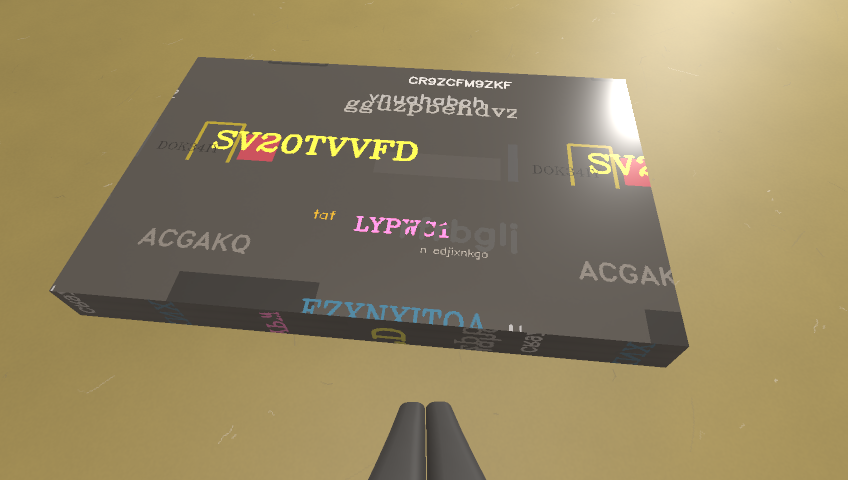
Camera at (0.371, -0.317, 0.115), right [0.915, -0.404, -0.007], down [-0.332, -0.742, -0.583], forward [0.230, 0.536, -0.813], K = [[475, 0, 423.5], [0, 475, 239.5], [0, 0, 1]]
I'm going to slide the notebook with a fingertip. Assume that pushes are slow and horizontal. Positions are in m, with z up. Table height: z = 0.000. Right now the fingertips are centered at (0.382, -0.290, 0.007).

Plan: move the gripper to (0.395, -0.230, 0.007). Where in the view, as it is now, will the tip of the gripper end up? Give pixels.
(384, 205)

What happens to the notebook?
It slides along with almost no turn.

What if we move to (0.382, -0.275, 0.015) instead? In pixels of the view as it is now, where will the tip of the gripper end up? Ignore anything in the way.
(399, 345)

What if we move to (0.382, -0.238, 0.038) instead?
(331, 160)
